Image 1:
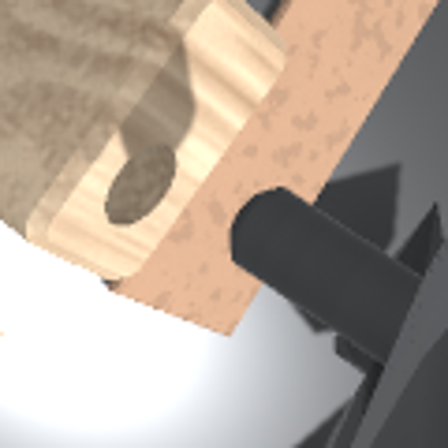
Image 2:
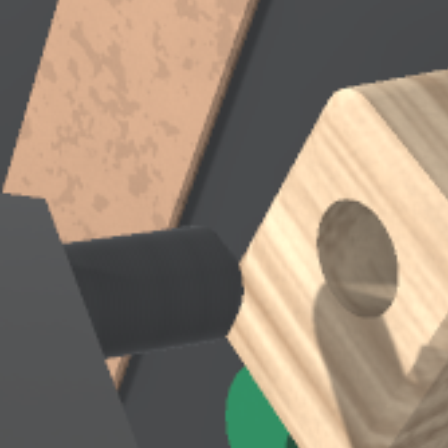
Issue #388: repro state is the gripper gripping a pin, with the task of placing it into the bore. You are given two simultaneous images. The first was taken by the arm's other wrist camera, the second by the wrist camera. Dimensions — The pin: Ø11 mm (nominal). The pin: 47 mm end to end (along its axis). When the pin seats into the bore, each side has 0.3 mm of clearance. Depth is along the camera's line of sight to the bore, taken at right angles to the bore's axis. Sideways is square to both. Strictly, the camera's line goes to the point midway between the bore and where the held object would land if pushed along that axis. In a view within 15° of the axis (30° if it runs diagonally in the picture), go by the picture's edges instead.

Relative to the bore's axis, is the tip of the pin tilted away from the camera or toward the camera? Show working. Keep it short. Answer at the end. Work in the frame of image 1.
Tip at (248,217)
20 mm back along its center line: (381,306)
If it were straight, that would be at (372,309)
The difference has a component of 7.6 px away from the camera
At about 3.33 px/mm, that's 7.6 / 3.33 = 2.3 mm
Its tail end leans asin(2.3 / 20) = 7° that way, so its tip points toward the camera
Final answer: toward
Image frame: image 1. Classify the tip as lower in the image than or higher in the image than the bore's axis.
higher
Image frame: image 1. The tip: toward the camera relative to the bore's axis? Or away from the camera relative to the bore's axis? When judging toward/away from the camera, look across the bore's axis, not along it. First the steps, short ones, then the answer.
Image 1: tip at (248,217), bore at (141,185)
Image 2: tip at (223,280), bore at (356,258)
Let g be the gap along the axis, d the offset away from image 1's camera, and s the offset downward in image 1
s ≈ -4.5 mm
In image 1 it looks 12.2 mm out along the axis: 0.85 g + 0.53 d + 0.01 s = 12.2
In image 2 it looks -1.1 mm across the axis (down is positive): -0.88 d - 0.48 s = -1.1
Solving: g = 12.1 mm, d = 3.7 mm
Final answer: away
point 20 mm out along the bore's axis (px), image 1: (261,275)
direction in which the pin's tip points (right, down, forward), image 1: [-0.81, -0.53, 0.25]
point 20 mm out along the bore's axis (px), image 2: (195,298)
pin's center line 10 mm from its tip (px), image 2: (134,293)
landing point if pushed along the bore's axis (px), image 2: (317,256)
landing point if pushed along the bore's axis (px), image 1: (177,165)
